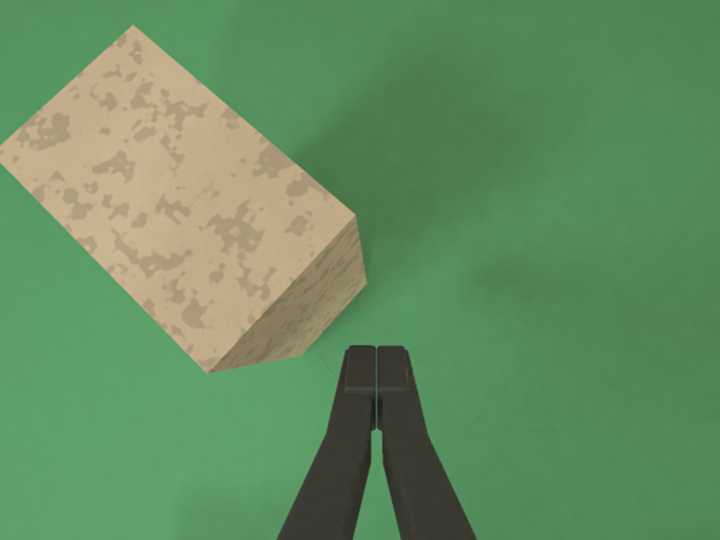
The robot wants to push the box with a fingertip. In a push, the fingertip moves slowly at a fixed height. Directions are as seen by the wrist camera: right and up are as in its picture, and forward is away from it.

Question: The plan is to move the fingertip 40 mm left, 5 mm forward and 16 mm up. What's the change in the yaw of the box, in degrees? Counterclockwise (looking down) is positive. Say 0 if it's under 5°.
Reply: -27

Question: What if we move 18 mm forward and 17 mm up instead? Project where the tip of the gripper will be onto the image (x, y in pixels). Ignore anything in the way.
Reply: [374, 294]

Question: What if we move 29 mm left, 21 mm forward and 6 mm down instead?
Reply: [282, 369]
